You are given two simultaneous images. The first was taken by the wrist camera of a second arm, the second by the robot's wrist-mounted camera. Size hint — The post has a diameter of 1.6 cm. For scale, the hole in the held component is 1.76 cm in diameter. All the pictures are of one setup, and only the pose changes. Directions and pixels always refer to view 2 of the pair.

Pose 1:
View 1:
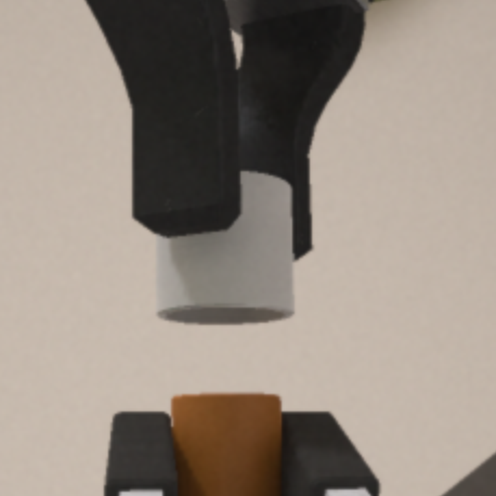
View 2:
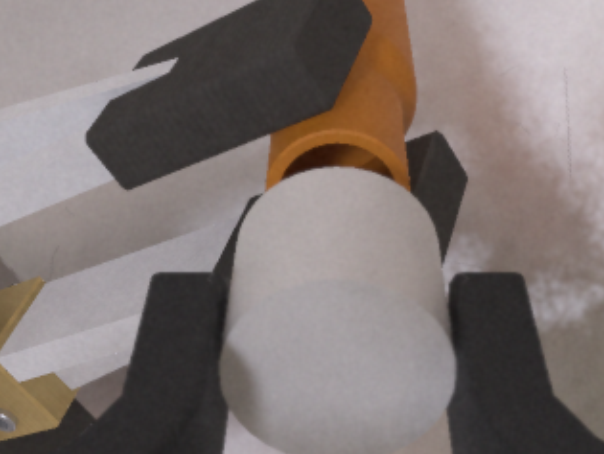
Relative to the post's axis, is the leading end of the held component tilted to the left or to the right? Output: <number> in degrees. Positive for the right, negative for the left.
0
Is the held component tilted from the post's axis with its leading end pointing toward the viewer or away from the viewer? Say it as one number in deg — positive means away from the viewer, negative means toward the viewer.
0
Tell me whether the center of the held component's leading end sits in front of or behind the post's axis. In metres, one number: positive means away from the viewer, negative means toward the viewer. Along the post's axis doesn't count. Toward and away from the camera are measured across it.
0.0000
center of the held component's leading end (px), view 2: [337, 255]
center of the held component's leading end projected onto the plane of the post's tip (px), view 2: [337, 197]

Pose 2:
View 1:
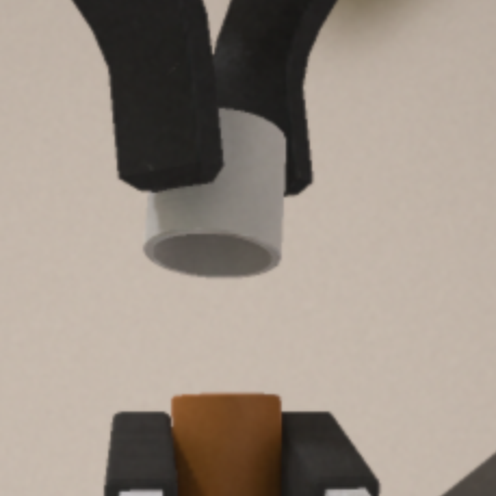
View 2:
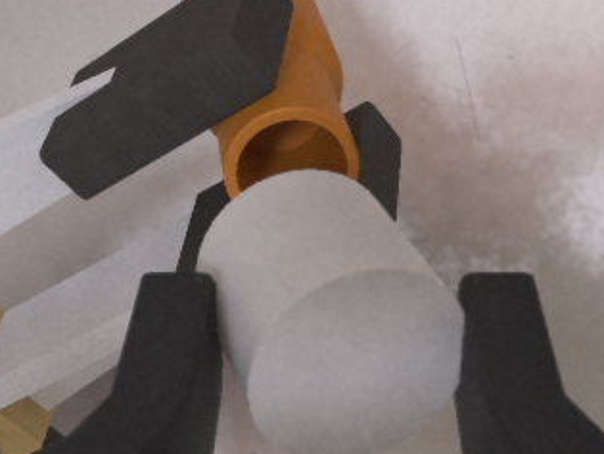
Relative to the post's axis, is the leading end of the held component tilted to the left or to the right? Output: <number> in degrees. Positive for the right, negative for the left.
-10
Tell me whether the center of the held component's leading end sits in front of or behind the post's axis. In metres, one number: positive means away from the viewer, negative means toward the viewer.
-0.0012
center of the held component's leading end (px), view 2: [295, 260]
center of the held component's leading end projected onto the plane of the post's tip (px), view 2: [272, 167]

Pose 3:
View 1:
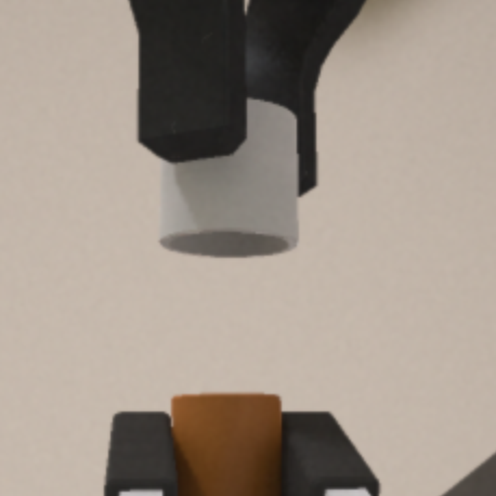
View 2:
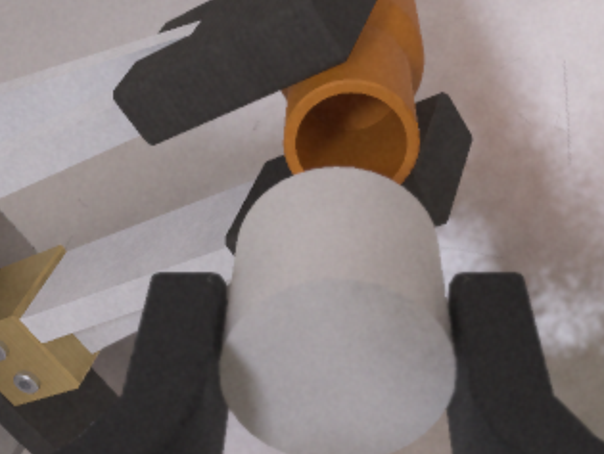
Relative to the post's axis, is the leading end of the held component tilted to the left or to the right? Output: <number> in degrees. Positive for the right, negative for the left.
0
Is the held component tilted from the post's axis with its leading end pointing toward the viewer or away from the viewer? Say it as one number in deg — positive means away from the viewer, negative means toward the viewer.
-1
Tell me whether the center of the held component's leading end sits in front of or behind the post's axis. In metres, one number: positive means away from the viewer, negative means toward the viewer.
0.0015
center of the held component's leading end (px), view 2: [337, 255]
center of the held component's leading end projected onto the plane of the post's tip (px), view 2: [337, 157]

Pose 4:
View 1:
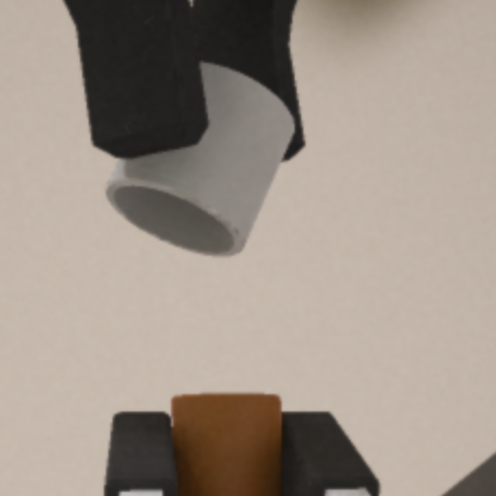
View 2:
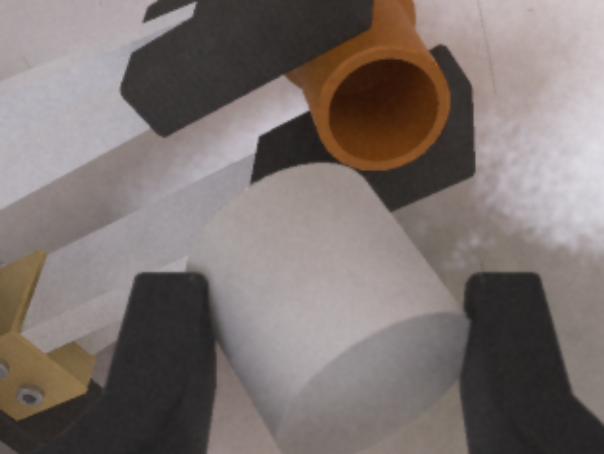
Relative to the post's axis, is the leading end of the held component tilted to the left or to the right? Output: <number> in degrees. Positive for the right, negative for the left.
-12
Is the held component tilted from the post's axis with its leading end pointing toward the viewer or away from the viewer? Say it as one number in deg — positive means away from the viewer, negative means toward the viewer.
-21
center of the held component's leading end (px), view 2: [279, 241]
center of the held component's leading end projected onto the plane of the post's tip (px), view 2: [250, 131]

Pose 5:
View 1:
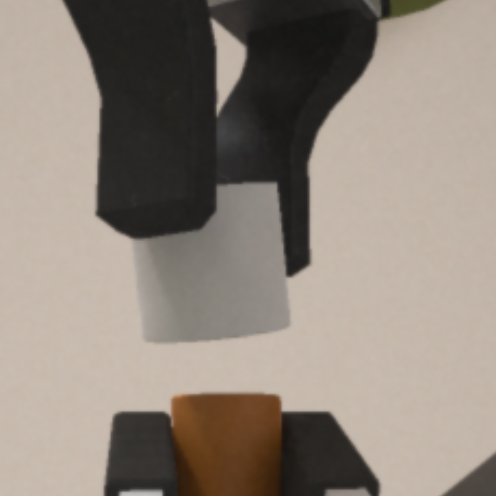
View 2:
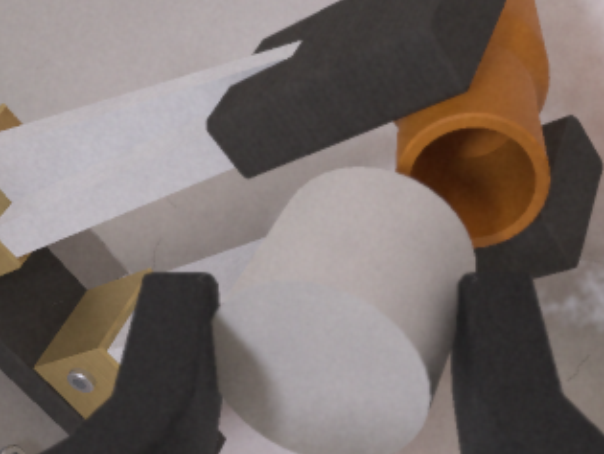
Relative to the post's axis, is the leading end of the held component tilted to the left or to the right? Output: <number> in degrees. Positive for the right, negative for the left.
14
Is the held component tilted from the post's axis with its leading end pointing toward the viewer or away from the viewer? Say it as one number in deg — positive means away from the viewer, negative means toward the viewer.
-1
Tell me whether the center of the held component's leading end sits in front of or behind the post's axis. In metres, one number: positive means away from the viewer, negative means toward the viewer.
0.0034
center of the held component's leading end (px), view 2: [376, 255]
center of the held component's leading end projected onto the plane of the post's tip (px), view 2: [379, 213]
